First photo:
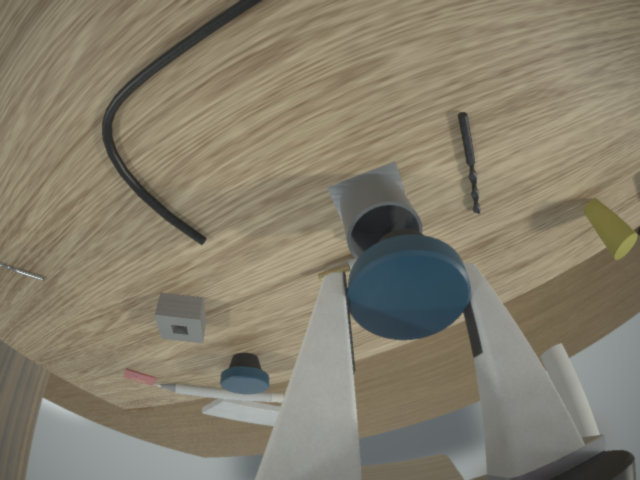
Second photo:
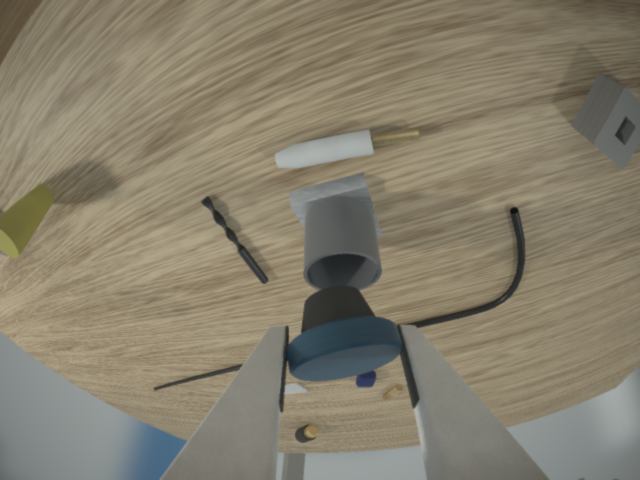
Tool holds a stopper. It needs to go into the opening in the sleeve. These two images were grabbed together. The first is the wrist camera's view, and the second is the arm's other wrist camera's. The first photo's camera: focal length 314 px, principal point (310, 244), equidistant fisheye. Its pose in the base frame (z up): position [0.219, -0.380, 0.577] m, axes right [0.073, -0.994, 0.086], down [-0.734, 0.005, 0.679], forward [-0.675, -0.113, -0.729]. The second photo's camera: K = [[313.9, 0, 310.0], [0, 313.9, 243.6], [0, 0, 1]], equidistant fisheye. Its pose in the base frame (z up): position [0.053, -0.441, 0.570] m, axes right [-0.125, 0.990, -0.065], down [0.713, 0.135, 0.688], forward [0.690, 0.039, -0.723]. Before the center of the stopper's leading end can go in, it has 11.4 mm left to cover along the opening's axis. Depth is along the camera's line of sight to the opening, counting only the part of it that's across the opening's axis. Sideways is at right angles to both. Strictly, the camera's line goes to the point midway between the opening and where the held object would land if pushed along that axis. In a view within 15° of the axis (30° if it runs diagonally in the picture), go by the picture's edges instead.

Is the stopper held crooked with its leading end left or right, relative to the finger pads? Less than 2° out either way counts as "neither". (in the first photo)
right
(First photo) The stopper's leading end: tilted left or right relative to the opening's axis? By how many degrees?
9° right
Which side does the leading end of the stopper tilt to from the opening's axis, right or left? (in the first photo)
right
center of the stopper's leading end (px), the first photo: (403, 253)
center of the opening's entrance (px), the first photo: (385, 236)
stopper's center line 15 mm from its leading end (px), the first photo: (407, 281)
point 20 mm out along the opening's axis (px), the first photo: (398, 268)
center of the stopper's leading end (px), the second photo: (332, 300)
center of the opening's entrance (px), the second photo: (342, 274)
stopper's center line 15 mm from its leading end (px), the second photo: (341, 338)
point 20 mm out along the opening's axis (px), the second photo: (345, 322)
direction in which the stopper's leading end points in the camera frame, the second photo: [-0.16, -0.77, 0.61]
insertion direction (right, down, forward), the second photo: [0.01, -0.79, 0.61]
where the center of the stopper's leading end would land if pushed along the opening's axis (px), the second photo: (331, 274)
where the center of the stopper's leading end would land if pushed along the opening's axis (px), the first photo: (396, 236)
